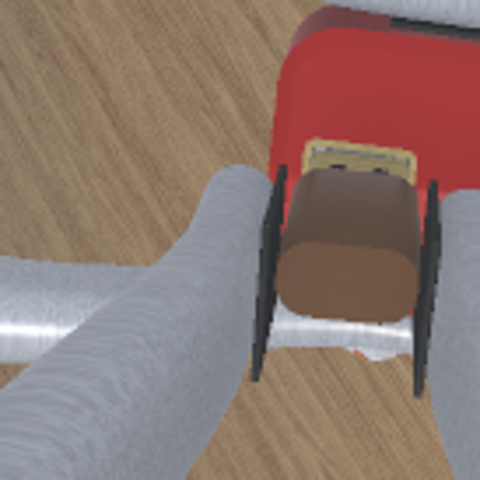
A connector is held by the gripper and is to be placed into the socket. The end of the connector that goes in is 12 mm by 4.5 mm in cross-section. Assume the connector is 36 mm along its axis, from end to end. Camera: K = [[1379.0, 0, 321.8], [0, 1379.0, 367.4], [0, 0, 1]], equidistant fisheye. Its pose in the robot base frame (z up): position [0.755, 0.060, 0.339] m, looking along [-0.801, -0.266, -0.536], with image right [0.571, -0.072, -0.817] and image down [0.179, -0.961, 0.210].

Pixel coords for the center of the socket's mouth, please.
(358, 170)

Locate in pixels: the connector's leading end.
(359, 171)

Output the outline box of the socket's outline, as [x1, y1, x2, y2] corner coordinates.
[308, 145, 410, 195]

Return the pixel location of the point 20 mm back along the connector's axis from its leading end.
(352, 228)

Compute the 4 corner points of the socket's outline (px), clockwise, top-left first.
(312, 145), (410, 158), (404, 195), (308, 182)

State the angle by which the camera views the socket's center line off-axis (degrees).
18

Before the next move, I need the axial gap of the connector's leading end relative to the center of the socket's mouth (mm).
0.2

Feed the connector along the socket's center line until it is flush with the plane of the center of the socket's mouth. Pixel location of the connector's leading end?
(359, 170)

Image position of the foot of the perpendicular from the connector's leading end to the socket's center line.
(358, 170)

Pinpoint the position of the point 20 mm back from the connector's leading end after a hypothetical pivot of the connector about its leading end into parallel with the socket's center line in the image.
(353, 224)

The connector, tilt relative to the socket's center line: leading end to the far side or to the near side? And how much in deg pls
1° to the near side

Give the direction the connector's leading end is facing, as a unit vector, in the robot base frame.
[-0.76, 0.20, -0.62]

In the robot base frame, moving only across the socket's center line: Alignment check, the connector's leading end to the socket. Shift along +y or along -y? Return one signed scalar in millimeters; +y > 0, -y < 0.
0.0

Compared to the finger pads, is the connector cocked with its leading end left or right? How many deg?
0°

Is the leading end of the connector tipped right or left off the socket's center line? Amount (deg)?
0°

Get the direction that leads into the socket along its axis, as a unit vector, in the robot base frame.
[-0.76, 0.18, -0.62]
